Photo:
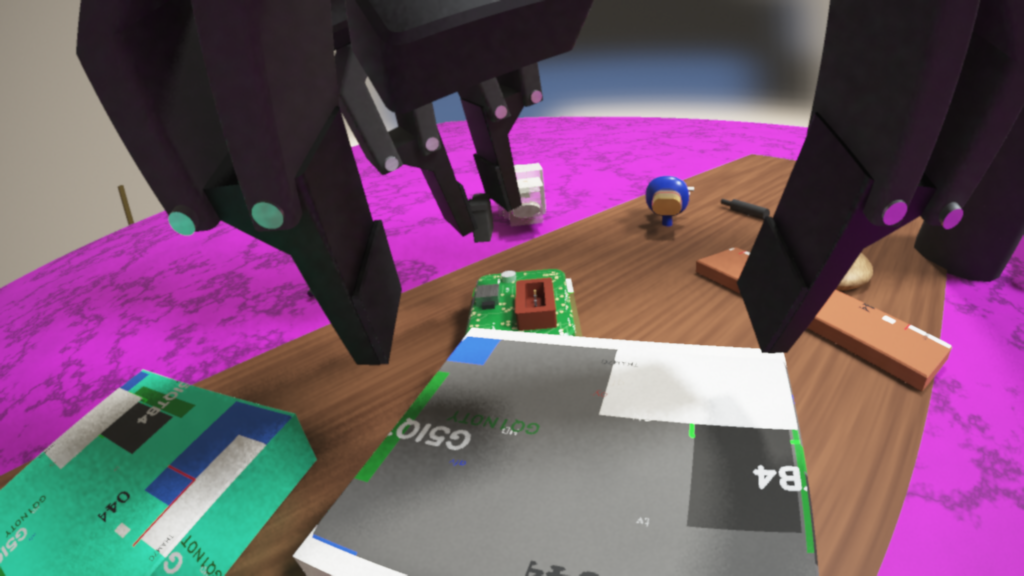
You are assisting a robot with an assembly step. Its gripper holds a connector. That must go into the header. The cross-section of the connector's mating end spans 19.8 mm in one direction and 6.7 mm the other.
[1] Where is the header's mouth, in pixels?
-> (534, 294)

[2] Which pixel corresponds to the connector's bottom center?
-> (484, 234)

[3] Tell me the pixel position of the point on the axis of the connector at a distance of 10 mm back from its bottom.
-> (481, 211)

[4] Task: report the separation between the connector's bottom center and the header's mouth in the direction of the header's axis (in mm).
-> 15.6

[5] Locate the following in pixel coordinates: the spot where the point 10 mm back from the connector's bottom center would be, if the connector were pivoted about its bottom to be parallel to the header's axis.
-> (481, 211)

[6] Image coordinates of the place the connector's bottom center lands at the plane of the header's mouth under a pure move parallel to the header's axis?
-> (489, 269)

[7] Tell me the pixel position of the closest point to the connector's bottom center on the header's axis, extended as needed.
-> (530, 254)

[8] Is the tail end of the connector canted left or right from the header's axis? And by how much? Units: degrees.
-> 1 deg right

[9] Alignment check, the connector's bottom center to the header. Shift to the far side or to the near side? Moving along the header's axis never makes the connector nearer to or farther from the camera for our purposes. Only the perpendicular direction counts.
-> near side

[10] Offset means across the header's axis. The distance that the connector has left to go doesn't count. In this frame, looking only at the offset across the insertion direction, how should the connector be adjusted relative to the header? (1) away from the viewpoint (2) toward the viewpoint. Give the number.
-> 2

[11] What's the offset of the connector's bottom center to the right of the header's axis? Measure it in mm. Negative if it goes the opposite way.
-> -16.6

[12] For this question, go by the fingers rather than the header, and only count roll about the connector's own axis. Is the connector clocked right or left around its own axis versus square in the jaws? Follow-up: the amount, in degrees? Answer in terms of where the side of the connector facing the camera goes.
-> 28 deg left

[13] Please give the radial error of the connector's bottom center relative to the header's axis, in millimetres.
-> 33.0
